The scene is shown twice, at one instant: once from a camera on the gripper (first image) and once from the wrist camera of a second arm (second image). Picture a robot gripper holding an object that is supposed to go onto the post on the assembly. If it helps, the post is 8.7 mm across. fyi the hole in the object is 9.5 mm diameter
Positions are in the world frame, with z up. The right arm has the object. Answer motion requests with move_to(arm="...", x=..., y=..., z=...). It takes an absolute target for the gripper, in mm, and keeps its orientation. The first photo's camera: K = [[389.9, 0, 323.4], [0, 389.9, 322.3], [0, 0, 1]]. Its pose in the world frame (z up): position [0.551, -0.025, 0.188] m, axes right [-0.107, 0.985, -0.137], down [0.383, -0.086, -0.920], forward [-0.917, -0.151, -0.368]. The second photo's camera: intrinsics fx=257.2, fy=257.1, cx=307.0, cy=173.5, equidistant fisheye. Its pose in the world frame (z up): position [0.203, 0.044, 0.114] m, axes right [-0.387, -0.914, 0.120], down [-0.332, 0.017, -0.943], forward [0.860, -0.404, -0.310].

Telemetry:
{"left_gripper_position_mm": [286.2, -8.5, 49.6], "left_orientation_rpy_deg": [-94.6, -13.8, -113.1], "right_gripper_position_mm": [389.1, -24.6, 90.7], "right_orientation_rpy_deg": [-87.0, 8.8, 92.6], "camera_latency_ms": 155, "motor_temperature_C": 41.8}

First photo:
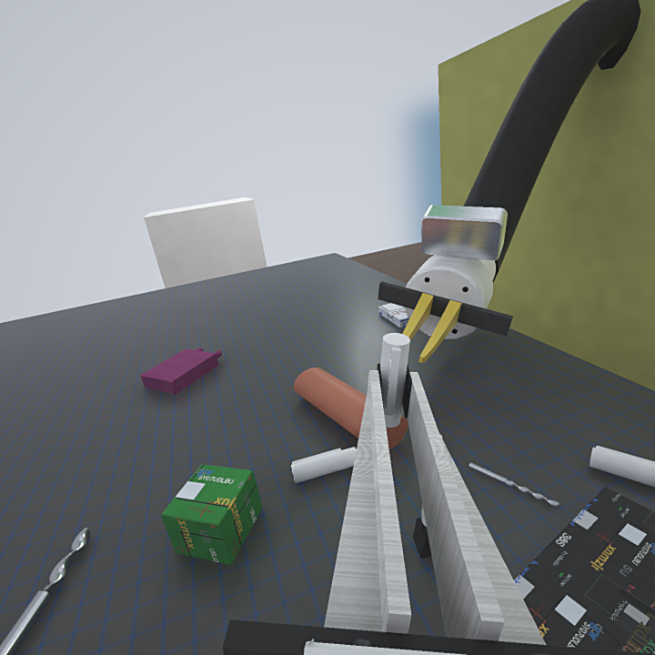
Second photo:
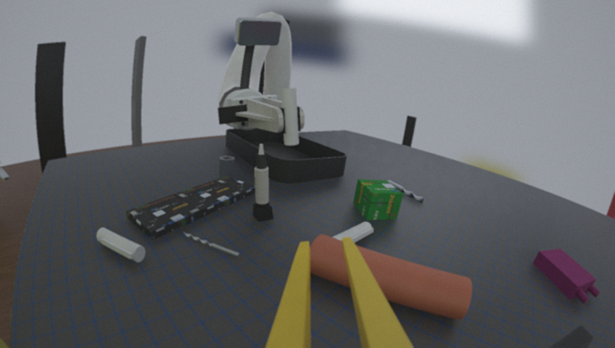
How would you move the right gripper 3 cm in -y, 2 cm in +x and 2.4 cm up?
move_to(arm="right", x=409.1, y=-54.6, z=114.7)
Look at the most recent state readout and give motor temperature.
41.8 C
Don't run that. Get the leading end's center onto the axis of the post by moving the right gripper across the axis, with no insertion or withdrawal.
move_to(arm="right", x=398.7, y=-1.9, z=88.9)
